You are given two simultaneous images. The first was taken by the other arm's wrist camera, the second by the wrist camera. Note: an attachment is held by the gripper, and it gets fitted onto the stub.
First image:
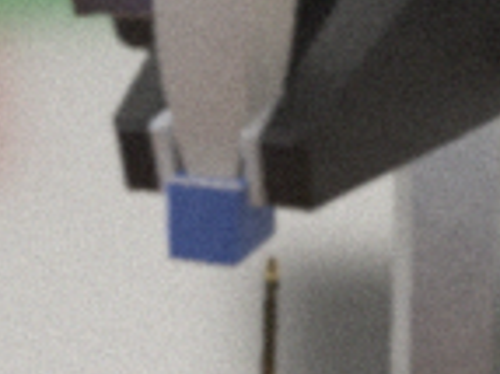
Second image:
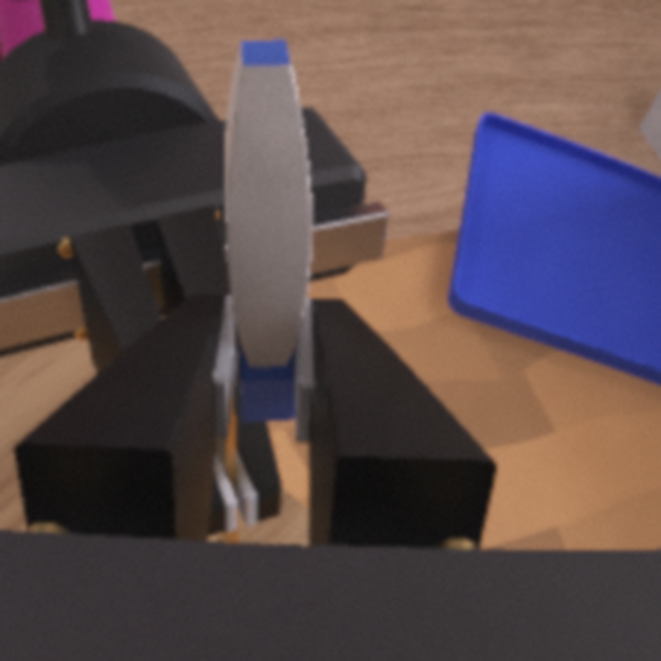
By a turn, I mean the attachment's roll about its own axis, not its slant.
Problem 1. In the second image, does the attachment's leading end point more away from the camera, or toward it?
away
